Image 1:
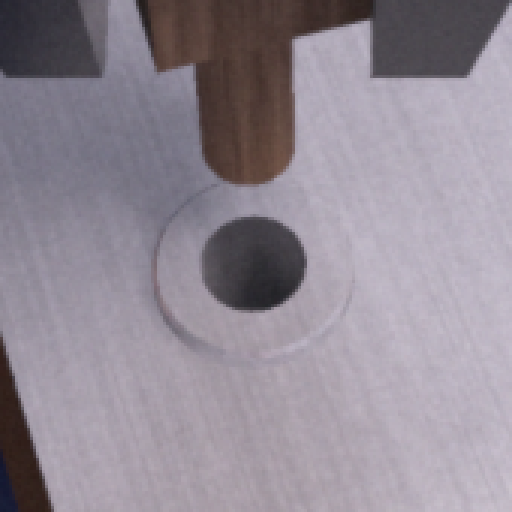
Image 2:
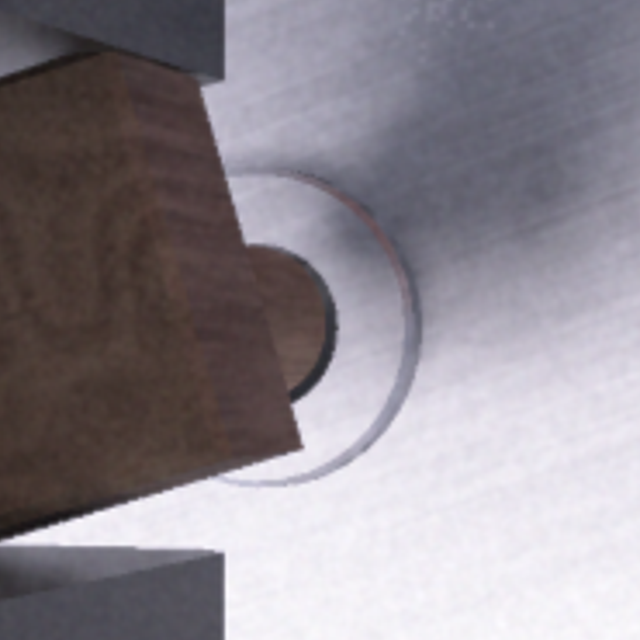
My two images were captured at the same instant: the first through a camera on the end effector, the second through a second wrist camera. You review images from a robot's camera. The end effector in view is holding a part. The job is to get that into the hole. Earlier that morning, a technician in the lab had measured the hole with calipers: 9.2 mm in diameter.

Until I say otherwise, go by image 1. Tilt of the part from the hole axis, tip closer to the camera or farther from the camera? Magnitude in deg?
1° closer
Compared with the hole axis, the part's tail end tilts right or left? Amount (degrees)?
0°
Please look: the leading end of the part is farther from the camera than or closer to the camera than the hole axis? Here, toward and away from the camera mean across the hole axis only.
farther
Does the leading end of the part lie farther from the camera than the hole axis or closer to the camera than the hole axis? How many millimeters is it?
3.8 mm farther
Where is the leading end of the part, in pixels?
[248, 144]
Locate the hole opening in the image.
[253, 263]
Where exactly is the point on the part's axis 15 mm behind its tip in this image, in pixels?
[242, 44]
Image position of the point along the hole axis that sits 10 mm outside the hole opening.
[249, 208]
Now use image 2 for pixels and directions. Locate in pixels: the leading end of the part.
[250, 323]
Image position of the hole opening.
[256, 328]
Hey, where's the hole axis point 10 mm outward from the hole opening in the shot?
[200, 325]
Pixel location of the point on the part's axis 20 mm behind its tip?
[120, 317]
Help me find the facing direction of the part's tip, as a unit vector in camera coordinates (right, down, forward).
[0.19, 0.00, 0.98]
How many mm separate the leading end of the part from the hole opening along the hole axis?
13.8 mm
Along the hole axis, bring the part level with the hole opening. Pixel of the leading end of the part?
[324, 327]
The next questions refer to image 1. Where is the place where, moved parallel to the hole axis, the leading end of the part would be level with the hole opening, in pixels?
[253, 223]
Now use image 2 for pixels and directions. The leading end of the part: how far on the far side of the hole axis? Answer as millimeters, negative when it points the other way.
-3.8
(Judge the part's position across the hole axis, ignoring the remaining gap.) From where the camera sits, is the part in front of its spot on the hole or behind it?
in front
